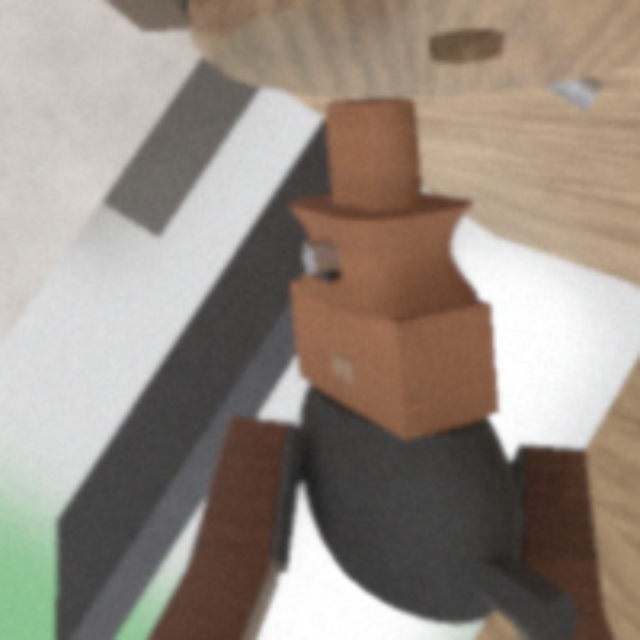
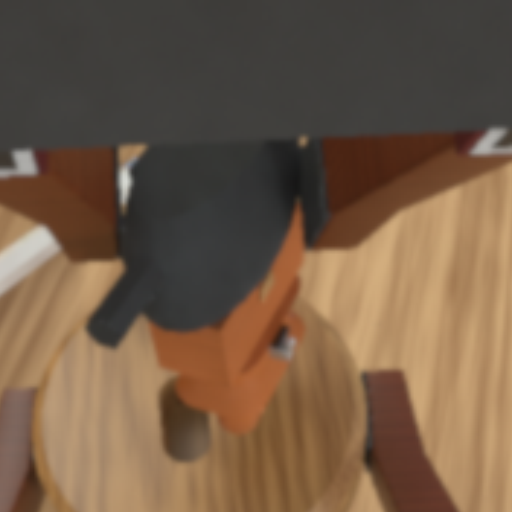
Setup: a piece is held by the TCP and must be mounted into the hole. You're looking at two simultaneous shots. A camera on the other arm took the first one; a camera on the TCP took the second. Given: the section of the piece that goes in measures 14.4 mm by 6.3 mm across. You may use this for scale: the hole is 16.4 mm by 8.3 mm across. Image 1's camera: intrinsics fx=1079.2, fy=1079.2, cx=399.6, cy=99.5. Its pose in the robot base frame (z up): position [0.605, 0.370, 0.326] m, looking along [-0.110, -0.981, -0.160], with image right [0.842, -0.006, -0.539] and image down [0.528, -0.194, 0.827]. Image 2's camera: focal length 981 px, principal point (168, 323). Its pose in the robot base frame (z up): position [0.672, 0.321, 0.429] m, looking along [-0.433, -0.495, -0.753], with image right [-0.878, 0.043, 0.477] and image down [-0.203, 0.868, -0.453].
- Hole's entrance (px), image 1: (466, 47)
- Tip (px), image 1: (368, 100)
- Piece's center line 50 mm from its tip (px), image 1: (405, 544)
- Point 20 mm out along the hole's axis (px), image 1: (479, 227)
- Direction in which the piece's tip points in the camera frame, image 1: [-0.08, -1.00, -0.05]
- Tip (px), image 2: (248, 401)
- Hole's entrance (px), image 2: (184, 417)
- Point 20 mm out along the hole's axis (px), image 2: (168, 363)
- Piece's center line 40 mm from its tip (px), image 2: (218, 214)
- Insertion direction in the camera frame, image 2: [0.13, 0.49, 0.86]
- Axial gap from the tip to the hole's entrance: 5.6 mm
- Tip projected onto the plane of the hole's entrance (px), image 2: (250, 415)
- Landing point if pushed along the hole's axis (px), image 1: (366, 51)
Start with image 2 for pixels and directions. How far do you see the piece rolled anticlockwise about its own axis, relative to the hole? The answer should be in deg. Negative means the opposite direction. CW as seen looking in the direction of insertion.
-30
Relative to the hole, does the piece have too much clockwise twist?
Yes.
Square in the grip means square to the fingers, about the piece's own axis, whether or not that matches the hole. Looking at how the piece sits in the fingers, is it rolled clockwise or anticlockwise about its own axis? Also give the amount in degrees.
Clockwise, 32°
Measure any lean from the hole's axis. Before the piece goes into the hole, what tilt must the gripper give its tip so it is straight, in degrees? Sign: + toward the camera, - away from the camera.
-14°
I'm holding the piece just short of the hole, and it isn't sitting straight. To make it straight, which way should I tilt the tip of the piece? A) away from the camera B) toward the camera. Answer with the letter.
A
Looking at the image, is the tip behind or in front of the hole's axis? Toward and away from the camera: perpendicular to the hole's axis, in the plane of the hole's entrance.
In front
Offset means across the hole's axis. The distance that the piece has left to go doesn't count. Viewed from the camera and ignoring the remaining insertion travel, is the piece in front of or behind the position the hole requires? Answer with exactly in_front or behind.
in_front
